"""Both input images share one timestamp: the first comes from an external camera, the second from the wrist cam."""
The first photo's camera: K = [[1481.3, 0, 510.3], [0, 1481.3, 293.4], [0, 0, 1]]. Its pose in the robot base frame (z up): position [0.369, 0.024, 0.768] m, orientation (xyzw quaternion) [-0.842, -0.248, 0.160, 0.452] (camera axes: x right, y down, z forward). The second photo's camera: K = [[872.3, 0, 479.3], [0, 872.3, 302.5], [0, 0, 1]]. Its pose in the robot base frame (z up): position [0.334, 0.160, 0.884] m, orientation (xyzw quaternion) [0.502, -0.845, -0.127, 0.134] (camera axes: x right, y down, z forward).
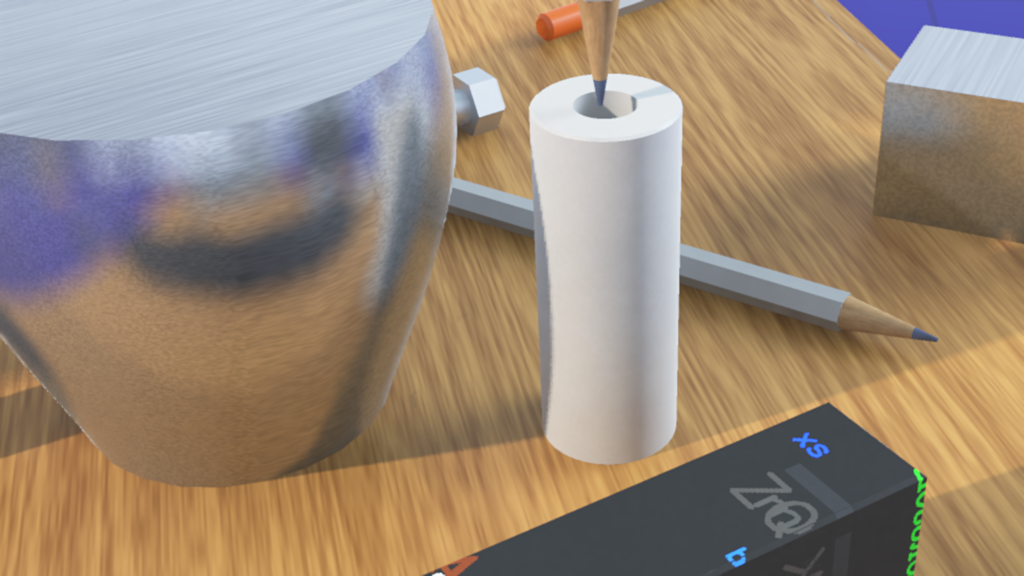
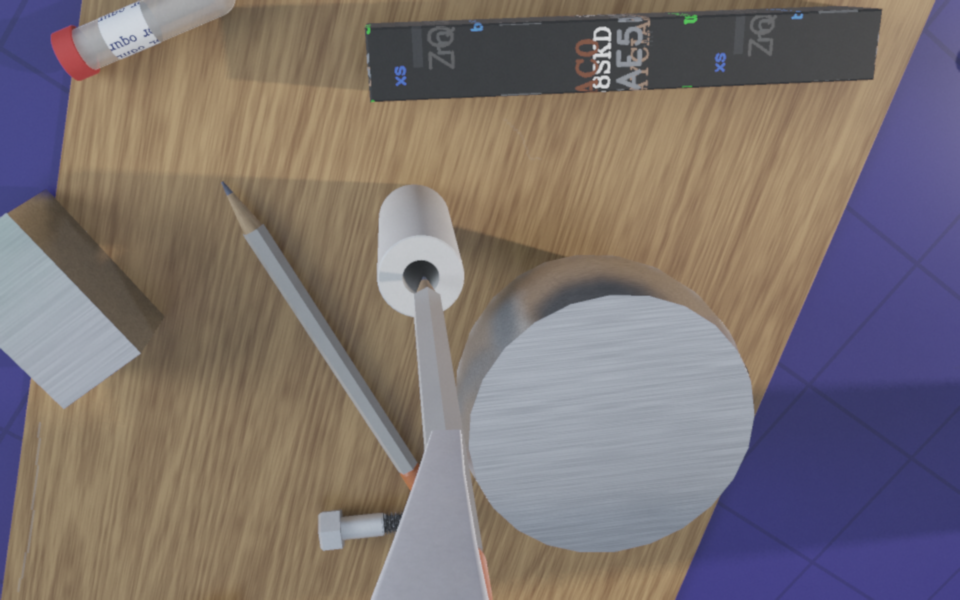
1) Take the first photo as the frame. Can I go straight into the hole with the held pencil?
Yes. It's lined up and straight, so slide it straight in.
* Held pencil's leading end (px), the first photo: (600, 104)
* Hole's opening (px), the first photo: (605, 104)
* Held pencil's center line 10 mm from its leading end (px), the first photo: (599, 38)
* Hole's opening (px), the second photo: (420, 277)
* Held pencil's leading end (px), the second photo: (424, 277)
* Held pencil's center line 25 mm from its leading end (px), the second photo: (428, 314)
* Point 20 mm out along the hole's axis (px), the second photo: (424, 305)
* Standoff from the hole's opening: 0.2 mm
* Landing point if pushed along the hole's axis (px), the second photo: (424, 277)
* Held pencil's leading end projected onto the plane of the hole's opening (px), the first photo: (600, 105)
